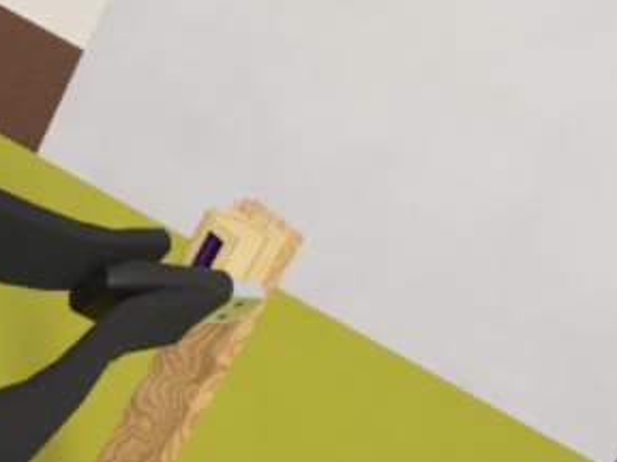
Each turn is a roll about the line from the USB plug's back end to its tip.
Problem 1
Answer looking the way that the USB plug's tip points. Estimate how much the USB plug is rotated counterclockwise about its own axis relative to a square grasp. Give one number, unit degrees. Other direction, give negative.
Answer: -12

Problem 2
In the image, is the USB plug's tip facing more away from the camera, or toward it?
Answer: away
